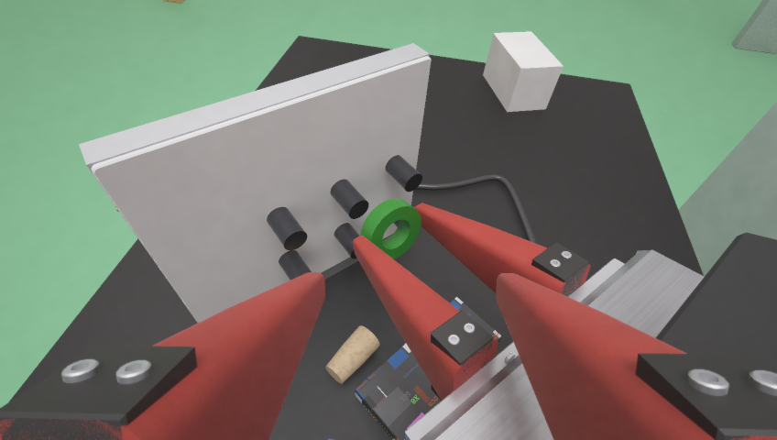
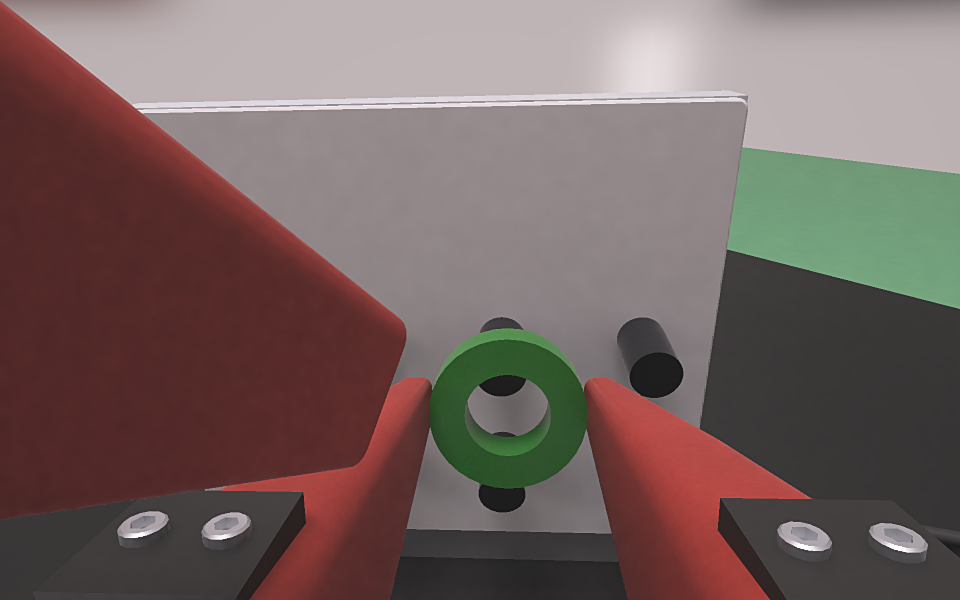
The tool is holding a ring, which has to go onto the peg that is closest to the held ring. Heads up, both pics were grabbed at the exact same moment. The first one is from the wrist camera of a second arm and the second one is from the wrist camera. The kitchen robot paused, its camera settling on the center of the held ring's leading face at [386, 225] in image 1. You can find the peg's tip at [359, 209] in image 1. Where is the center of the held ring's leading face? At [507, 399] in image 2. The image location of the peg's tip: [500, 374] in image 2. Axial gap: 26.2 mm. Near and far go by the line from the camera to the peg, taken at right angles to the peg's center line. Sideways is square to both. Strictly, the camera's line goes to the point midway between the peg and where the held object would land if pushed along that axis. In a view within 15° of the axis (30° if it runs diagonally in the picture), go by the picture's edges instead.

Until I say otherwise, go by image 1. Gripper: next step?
Tilt the ring's rear end 6 degrees to the left and 10 degrees further from the camera, pivoting on its leading end. Move the ring 5.8 mm to the left and 6.6 mm further from the camera. Then guide it straight on.
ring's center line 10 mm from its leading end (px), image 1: [396, 234]
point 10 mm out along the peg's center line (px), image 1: [367, 219]
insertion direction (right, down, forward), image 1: [-0.59, -0.63, 0.50]
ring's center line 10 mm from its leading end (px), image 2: [507, 415]
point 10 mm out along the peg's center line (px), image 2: [500, 393]
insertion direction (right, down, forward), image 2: [0.05, -0.40, 0.91]
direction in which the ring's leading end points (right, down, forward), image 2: [0.05, -0.21, 0.98]
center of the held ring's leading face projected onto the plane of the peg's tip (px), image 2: [508, 349]
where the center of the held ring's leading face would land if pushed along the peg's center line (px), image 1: [361, 199]
